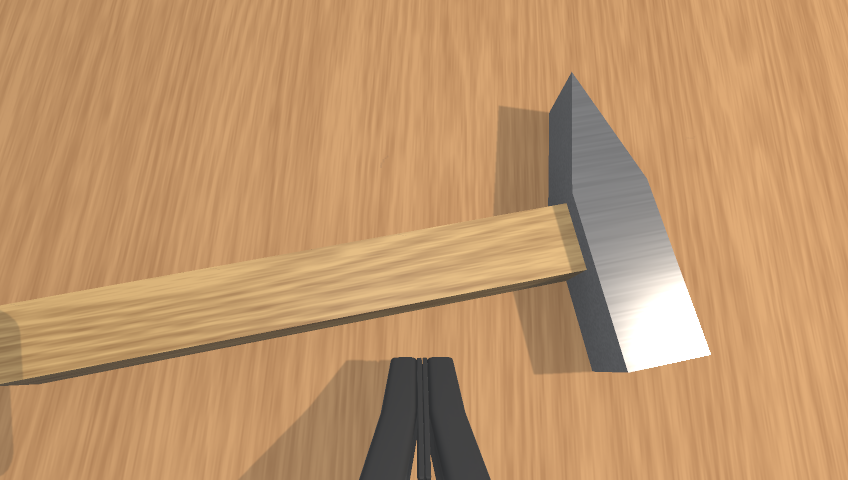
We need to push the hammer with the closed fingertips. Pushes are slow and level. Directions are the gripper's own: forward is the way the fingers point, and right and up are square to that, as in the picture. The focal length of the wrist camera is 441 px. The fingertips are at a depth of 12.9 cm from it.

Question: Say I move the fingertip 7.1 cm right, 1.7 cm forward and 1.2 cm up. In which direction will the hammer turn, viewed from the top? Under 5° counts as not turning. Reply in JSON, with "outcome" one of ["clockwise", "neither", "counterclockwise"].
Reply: {"outcome": "counterclockwise"}
